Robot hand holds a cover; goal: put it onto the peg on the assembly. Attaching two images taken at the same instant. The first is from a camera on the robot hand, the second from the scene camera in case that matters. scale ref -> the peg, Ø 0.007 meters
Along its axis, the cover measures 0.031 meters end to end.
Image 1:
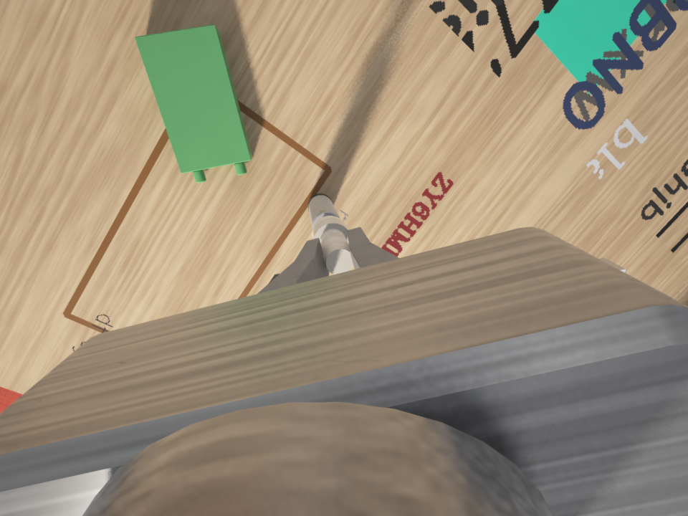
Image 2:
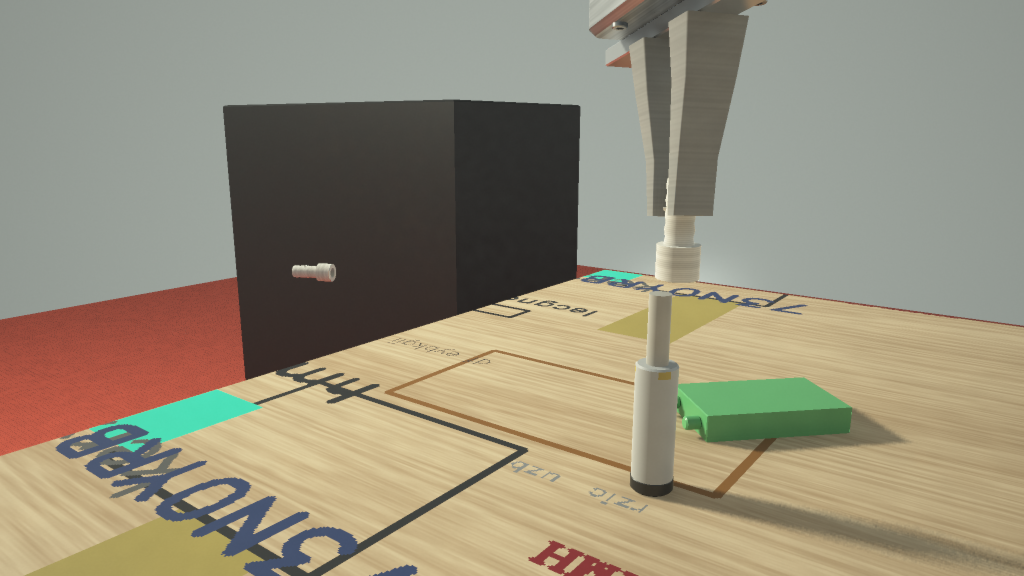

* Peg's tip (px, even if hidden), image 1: (332, 241)
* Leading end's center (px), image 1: (329, 232)
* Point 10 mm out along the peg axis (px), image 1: (335, 250)
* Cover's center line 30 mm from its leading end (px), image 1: (339, 261)
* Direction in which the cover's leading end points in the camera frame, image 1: [-0.15, -0.35, 0.93]
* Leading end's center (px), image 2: (676, 278)
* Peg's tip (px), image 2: (660, 293)
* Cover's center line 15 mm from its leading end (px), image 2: (679, 230)
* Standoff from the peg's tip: 4.4 mm
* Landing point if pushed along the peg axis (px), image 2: (676, 292)
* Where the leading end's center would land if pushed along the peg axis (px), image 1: (328, 229)
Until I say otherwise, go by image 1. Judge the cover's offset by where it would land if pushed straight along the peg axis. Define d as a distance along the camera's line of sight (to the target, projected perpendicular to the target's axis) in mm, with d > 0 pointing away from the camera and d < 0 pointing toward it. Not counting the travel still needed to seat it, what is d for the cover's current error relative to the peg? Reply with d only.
-5.3
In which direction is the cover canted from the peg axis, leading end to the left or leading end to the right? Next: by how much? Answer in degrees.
Left, 0.1°
